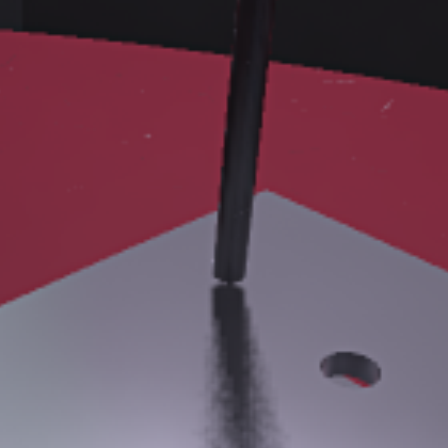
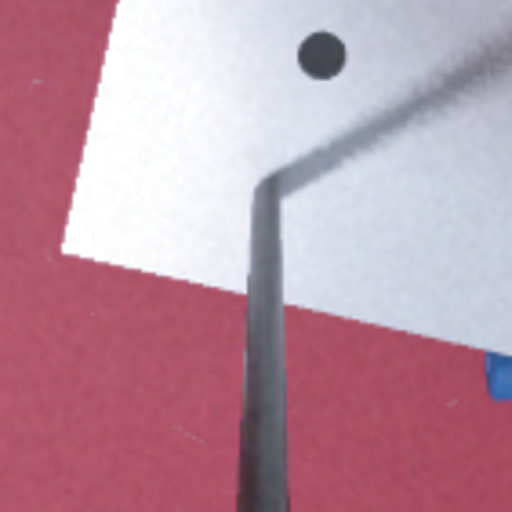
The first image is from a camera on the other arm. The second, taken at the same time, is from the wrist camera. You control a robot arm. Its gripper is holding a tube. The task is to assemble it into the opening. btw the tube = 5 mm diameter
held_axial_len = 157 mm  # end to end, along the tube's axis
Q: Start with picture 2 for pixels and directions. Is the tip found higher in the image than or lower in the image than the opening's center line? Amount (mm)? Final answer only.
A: Lower, 23.5 mm
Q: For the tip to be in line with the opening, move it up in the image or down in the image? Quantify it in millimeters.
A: Up, 23.5 mm
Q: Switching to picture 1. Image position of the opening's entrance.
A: (351, 369)
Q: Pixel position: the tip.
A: (229, 274)
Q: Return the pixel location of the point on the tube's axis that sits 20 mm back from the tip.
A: (241, 150)
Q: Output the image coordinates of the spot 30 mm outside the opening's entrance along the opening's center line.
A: (387, 166)
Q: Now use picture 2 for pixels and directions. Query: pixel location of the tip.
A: (266, 196)
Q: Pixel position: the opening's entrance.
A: (322, 56)
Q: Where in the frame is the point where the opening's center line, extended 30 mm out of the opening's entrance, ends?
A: (329, 88)
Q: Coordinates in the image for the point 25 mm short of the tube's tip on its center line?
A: (266, 236)
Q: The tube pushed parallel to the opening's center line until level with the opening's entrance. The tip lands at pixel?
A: (266, 192)
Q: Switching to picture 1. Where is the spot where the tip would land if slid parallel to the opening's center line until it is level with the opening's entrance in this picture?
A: (227, 288)
